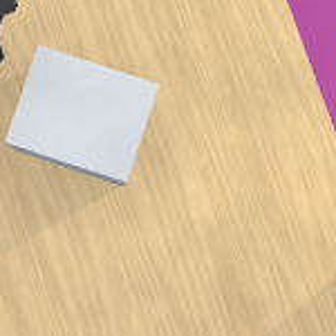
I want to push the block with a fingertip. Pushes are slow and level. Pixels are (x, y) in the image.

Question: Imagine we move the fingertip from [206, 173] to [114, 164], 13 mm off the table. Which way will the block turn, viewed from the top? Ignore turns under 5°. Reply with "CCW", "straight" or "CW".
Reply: CW

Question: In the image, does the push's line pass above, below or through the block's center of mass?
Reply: Below it

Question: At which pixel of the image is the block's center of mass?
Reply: [82, 119]

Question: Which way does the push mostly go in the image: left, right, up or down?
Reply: left
